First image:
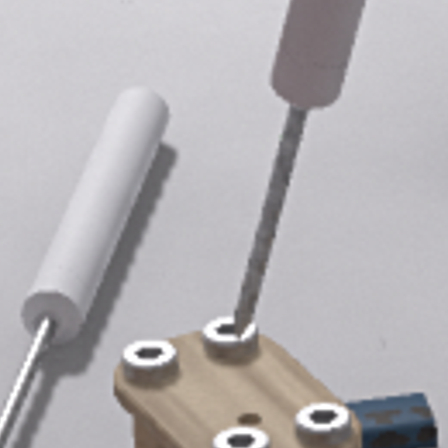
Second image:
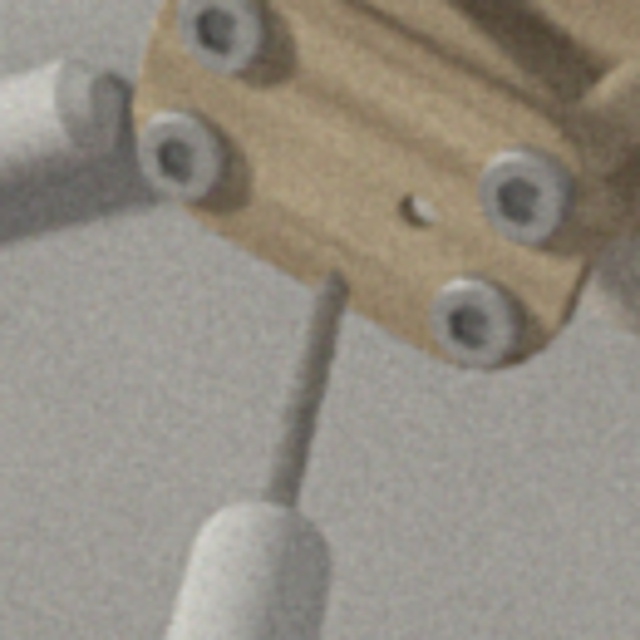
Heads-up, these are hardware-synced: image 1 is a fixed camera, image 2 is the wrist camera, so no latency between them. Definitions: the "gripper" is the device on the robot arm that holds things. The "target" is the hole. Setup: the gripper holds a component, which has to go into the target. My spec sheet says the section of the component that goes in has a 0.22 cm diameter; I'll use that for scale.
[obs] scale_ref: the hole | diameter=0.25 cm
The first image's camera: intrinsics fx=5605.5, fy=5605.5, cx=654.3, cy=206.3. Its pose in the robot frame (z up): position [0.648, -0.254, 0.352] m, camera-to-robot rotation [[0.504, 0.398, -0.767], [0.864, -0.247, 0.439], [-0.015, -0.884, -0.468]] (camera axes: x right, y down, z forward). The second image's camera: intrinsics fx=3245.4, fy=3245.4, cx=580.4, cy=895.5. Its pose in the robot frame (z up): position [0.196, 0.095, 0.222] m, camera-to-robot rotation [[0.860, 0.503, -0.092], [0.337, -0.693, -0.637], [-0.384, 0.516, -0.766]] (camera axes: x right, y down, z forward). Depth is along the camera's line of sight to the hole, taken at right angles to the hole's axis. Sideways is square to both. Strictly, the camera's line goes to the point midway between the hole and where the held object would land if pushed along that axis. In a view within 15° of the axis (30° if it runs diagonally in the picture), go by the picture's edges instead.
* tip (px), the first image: (237, 340)
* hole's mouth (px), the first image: (249, 419)
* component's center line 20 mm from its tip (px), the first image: (271, 212)
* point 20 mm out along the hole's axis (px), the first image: (240, 266)
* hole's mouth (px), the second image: (417, 215)
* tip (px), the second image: (338, 270)
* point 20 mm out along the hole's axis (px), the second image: (284, 326)
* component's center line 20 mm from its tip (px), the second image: (303, 407)
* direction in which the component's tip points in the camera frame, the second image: [0.05, -0.58, 0.81]
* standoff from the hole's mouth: 10.2 mm
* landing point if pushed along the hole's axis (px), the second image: (403, 215)
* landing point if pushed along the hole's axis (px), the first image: (241, 417)

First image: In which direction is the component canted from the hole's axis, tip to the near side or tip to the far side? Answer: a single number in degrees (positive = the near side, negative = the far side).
-15

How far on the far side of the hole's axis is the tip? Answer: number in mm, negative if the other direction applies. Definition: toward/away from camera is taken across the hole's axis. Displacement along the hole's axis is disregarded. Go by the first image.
0.6

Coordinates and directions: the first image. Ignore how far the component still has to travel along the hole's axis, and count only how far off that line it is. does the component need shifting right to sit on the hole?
yes

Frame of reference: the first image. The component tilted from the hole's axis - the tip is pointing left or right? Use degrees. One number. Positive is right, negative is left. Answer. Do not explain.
-13

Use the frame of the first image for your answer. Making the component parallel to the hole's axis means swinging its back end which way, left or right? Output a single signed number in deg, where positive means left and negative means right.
13
